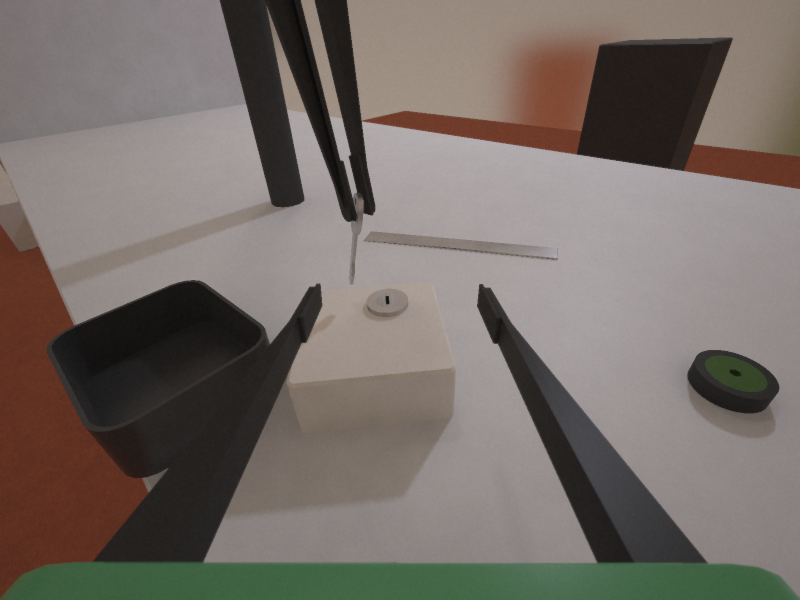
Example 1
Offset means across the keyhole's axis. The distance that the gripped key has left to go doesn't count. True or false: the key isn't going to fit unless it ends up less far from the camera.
True
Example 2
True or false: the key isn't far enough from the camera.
False
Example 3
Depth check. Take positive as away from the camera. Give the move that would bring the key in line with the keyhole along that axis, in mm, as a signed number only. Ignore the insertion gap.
-7.4
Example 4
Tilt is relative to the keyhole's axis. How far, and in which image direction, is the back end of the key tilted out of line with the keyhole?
11.5° to the right
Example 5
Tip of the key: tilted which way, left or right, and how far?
11.5° to the left
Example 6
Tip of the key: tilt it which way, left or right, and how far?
11.5° to the right
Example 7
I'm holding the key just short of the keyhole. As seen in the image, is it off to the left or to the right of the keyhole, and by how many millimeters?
To the left, 21.3 mm
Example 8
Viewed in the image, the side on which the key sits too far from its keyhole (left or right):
Left
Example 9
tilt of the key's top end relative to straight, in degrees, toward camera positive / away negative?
-12.7°
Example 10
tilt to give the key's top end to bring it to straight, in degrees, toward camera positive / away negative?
+12.7°
